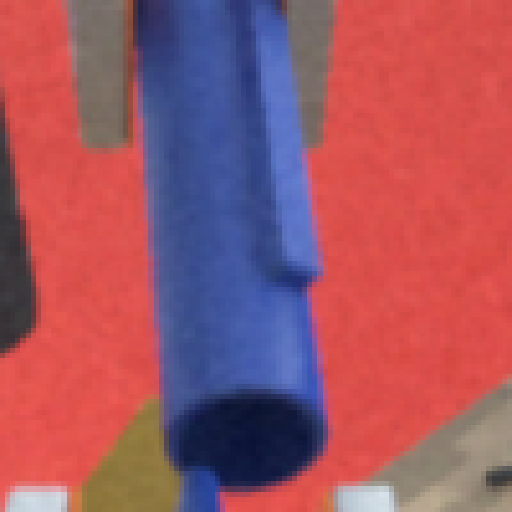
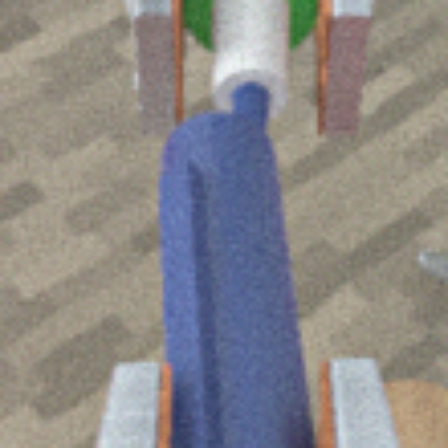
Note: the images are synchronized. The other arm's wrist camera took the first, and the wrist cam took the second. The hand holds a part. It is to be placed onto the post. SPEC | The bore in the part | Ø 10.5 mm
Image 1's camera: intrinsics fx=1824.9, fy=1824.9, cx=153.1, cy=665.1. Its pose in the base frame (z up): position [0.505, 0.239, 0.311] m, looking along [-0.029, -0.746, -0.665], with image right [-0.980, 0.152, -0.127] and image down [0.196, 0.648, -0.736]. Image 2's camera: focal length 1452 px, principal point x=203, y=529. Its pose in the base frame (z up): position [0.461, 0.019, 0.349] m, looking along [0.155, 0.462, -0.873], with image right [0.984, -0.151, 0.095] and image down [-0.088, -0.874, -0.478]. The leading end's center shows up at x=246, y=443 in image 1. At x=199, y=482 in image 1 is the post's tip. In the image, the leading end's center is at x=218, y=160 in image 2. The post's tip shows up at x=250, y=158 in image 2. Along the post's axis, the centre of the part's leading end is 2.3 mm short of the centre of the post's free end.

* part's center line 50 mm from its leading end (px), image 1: x=201, y=24
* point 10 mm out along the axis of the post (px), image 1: x=199, y=403
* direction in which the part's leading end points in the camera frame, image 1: [0.05, 0.83, -0.56]
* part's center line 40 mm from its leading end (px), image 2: x=241, y=409
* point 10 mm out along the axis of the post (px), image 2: x=250, y=226
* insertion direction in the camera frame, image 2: [0.02, -0.86, 0.51]
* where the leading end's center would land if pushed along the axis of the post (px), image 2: x=218, y=146
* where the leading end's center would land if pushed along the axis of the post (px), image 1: x=247, y=461
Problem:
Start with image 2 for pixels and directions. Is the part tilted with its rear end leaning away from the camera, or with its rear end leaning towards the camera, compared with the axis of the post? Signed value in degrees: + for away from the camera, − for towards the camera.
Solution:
-12
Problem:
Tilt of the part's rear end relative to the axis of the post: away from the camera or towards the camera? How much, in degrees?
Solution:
towards, 12°
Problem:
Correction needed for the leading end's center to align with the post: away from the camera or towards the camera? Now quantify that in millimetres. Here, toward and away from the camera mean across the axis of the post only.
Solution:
away, 2 mm
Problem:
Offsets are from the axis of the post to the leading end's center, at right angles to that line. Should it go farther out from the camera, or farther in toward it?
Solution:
Farther out from the camera, 2 mm.
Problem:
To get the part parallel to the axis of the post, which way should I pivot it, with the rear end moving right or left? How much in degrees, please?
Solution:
left, 4°
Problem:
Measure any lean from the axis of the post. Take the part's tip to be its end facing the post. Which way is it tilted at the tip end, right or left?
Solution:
left
